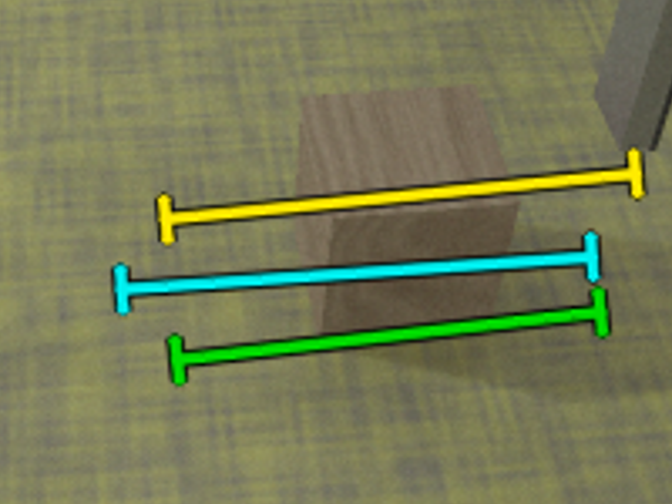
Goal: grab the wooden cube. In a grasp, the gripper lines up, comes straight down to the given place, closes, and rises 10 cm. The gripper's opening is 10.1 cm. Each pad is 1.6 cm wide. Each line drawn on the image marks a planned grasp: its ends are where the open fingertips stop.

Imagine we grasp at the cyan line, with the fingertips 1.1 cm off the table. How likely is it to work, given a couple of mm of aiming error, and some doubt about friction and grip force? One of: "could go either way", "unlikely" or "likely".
likely
